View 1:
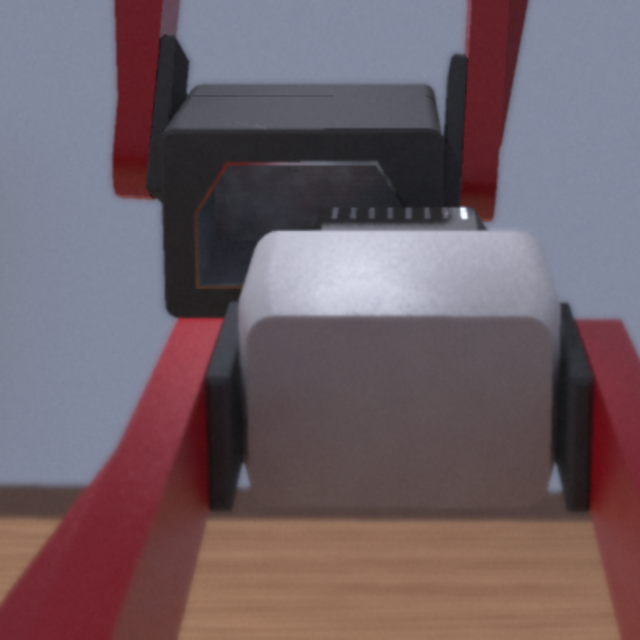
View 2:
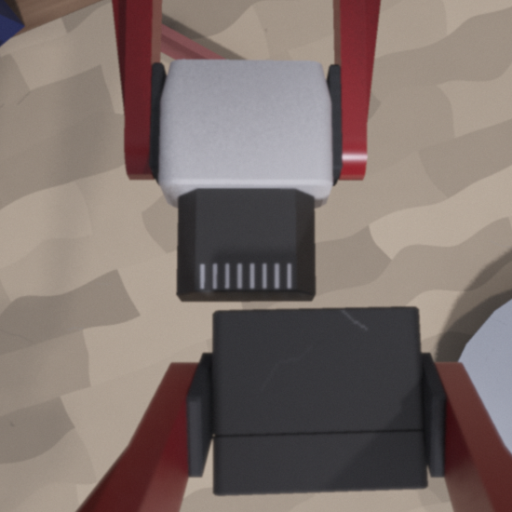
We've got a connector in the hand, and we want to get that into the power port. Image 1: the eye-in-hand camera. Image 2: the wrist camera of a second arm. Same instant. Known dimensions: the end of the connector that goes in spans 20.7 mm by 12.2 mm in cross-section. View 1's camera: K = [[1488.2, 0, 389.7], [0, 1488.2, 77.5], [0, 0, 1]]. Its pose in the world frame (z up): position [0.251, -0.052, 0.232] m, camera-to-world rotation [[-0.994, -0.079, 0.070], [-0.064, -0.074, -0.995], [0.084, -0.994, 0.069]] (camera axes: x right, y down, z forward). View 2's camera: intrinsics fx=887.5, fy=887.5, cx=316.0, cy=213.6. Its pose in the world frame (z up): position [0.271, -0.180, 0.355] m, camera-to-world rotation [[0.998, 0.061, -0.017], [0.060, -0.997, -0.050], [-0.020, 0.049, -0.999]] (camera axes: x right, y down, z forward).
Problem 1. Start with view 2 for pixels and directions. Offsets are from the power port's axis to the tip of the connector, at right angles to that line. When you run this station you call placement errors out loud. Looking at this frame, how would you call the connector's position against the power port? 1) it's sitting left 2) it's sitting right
1

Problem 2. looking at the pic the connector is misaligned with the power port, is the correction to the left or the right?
to the right

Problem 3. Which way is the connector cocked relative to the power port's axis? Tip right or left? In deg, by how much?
1° left

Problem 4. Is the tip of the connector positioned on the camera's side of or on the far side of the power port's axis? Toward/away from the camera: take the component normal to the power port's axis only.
far side

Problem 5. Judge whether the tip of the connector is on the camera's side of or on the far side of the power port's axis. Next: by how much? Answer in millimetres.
3.0 mm to the far side

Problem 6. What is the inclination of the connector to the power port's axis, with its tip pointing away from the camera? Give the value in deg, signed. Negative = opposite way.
-1
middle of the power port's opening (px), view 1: [302, 225]
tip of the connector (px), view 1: [399, 266]
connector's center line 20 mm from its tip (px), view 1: [399, 341]
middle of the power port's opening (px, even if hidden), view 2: [312, 314]
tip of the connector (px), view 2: [246, 297]
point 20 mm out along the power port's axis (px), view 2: [309, 181]
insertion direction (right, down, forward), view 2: [0.03, 0.98, -0.21]
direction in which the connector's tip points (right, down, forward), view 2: [0.01, 0.98, -0.22]
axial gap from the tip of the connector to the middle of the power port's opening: 3.2 mm
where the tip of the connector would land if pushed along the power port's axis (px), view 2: [246, 318]
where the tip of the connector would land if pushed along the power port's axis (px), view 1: [399, 256]

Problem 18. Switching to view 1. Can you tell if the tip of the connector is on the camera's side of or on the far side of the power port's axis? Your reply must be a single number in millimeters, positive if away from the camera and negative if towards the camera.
2.6

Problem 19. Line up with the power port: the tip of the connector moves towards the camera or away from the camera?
towards

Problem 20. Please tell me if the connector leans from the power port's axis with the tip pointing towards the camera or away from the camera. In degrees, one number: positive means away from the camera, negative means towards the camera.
-1
